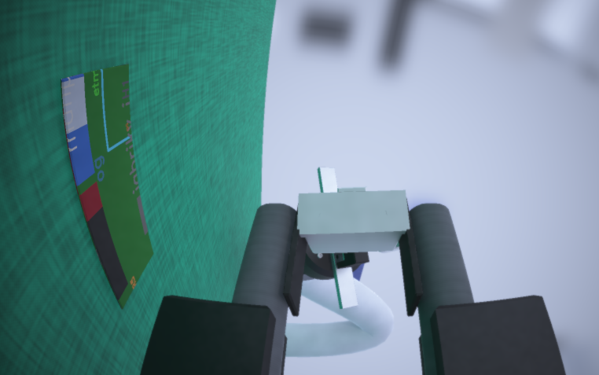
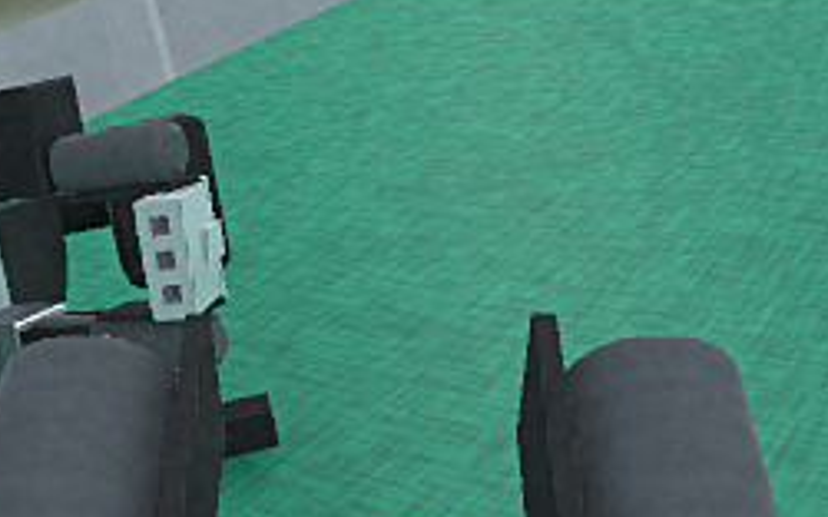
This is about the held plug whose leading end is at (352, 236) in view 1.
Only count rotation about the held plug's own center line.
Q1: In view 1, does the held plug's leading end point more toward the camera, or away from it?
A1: away
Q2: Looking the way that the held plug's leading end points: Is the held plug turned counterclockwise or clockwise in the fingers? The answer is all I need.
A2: counterclockwise
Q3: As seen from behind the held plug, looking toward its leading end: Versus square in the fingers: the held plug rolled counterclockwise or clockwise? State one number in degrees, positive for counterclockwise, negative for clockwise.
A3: 2
